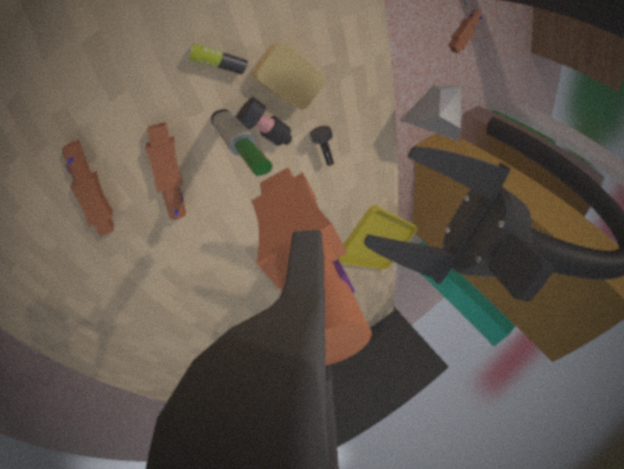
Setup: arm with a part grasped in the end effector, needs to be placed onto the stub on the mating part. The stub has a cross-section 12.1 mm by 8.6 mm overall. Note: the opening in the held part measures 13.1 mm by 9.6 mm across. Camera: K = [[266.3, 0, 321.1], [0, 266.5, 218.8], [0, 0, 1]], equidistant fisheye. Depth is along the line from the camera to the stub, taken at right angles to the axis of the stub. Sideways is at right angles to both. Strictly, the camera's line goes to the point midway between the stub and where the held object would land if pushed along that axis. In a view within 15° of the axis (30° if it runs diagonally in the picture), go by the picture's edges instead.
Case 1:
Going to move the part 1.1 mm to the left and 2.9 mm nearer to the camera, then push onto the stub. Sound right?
Not yet. Tilt the part's rear end 9.5 degrees to the right and 14.8 degrees further from the camera, pivoting on its leading end. Twist it 19.4 degrees clockwise, as seen from its rear end. Then make that move, and guide it straight on.

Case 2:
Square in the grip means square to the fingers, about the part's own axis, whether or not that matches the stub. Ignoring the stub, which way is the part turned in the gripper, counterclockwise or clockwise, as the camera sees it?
It's turned counterclockwise in the gripper.
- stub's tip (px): (262, 168)
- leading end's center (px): (279, 185)
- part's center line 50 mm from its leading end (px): (298, 242)
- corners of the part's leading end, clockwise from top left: (258, 182), (288, 166), (299, 187), (271, 202)
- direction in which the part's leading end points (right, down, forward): [-0.26, -0.51, 0.82]
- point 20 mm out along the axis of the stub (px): (276, 185)
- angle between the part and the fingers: 15.2 degrees
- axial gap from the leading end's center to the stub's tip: 17.9 mm
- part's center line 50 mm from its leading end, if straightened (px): (333, 247)
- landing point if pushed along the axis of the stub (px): (267, 170)
